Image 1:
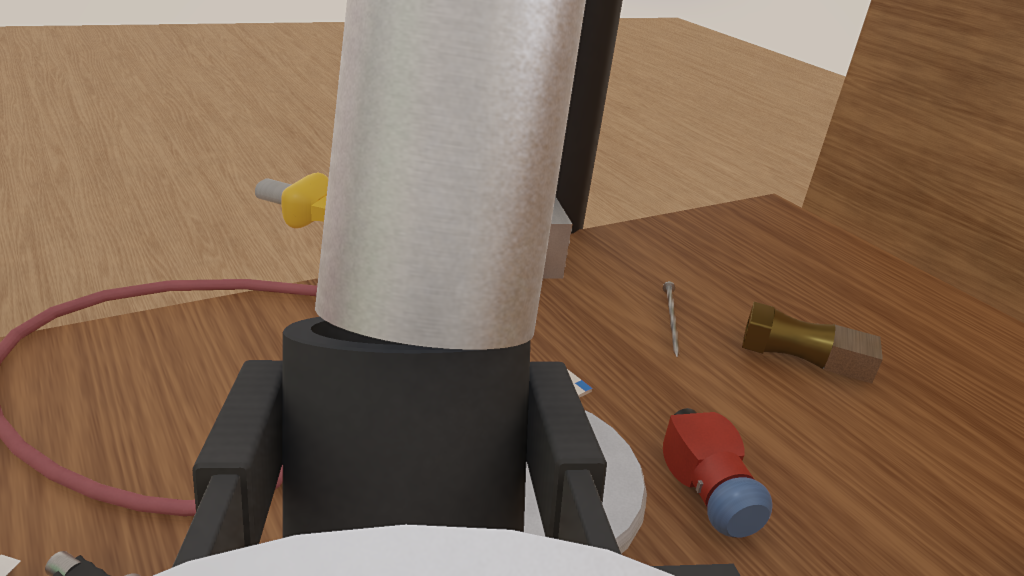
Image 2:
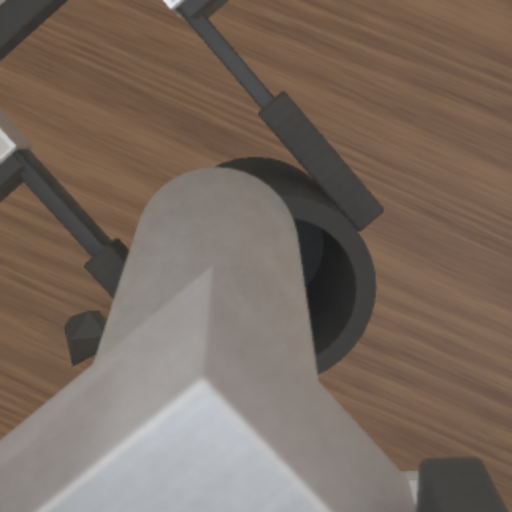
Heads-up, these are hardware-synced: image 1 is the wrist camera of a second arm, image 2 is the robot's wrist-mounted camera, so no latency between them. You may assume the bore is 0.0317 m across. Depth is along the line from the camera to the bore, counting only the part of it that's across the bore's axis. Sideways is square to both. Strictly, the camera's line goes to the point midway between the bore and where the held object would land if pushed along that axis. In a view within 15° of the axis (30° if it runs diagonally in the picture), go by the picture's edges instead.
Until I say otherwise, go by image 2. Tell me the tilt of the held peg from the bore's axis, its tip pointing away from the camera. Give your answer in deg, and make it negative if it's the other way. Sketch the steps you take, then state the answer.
Tip at [217, 246]
50 mm back along its center line: [210, 336]
If it were straight, that would be at [253, 334]
The difference has a component of 15.4 px closer to the camera
At about 6.02 px/mm, that's 15.4 / 6.02 = 2.6 mm
Its rear end leans asin(2.6 / 50) = 3° that way, so its tip points farther from the camera
So: 3
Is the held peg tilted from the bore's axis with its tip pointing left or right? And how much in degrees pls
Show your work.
Tip at [217, 246]
50 mm back along its center line: [210, 336]
If it were straight, that would be at [253, 334]
The difference has a component of 39.9 px left
At about 6.46 px/mm, that's 39.9 / 6.46 = 6.2 mm
Its rear end leans asin(6.2 / 50) = 7° that way, so its tip points right
So: Right, 7°
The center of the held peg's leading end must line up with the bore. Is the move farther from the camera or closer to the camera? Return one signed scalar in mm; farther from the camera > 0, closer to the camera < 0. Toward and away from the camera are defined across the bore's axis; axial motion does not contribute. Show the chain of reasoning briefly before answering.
Image 2: tip at [217, 246], bore at [279, 293]
Image 1: tip at [426, 318], bore at [409, 327]
Let g be the gap along the axis, d the offset away from image 2's camera, and s the offset to the right in image 2
s ≈ -7.2 mm
In image 2 it looks -13.5 mm out along the axis: 0.35 g + 0.94 d + 0.04 s = -13.5
In image 1 it looks 1.4 mm out along the axis: 0.99 g + 0.15 d + 0.05 s = 1.4
Solving: g = 4.1 mm, d = -15.6 mm
So: 15.6
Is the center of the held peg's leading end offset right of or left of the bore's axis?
Left
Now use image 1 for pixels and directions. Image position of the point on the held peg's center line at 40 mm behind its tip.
[463, 30]
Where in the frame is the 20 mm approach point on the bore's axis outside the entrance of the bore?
[411, 206]
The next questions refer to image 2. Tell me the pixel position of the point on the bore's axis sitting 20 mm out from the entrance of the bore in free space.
[296, 326]
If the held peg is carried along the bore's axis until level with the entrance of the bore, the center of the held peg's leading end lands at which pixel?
[215, 241]
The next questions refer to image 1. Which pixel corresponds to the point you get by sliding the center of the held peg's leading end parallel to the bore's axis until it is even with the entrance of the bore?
[425, 346]
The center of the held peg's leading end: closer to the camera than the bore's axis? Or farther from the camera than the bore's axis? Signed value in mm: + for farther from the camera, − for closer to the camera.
-17.1
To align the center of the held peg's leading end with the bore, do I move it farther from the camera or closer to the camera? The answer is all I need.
Farther
